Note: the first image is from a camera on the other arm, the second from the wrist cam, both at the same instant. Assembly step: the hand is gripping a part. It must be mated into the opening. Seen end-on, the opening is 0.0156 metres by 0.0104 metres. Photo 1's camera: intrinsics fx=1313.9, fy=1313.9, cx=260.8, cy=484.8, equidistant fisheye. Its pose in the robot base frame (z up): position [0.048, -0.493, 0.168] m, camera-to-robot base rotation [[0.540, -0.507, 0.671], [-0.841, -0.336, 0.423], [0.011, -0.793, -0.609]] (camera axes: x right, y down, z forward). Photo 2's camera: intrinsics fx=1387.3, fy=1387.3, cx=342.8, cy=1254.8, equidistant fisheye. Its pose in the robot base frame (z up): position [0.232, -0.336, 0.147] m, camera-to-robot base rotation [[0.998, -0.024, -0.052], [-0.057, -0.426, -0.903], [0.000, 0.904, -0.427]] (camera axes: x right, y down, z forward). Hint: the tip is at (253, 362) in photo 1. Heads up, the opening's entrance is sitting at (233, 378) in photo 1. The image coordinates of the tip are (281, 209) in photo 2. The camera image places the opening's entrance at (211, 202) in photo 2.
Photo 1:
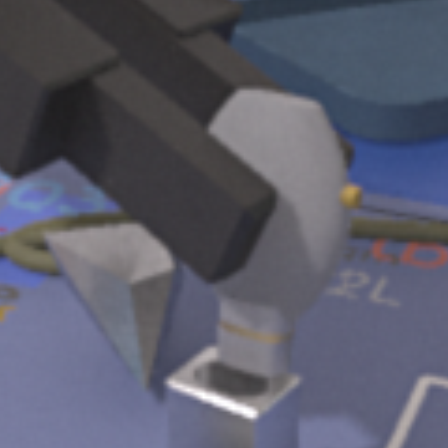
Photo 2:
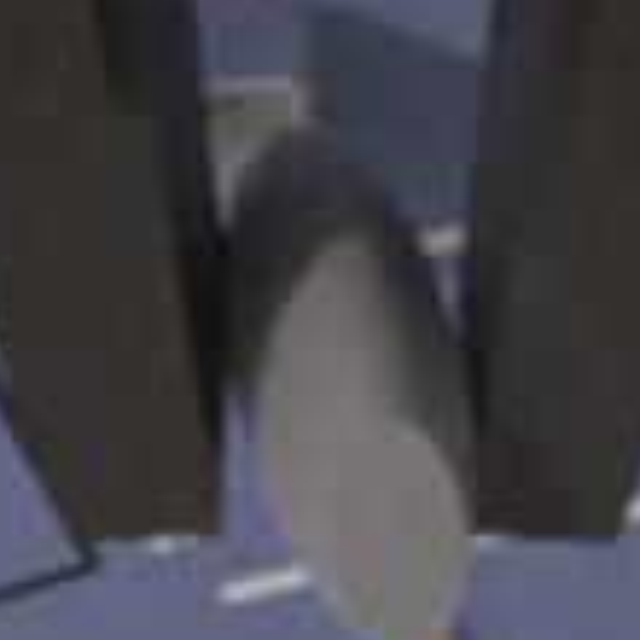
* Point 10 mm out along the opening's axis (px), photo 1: (233, 332)
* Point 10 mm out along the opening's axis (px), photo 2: (201, 248)
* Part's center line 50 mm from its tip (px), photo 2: (399, 536)
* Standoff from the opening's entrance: 0.8 mm
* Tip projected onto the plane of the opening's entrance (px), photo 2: (282, 205)
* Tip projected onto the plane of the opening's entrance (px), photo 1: (252, 366)

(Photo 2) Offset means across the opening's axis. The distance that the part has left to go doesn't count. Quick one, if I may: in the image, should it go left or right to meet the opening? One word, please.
left

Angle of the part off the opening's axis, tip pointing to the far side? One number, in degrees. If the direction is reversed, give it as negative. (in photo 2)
2.2

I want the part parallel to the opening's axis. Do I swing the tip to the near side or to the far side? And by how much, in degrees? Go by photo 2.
Near side, 2.2°

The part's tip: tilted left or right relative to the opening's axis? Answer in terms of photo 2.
Left

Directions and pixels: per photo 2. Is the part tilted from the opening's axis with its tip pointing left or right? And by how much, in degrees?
Left, 8.6°

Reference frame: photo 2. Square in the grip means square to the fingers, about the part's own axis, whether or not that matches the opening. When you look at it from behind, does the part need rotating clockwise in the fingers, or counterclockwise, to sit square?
clockwise

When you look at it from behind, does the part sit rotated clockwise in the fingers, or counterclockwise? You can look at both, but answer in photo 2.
counterclockwise

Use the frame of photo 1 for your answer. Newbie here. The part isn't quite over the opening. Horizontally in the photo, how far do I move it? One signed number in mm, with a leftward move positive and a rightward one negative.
+3.7 mm

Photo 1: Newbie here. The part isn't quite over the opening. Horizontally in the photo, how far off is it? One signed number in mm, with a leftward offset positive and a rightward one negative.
-3.7 mm
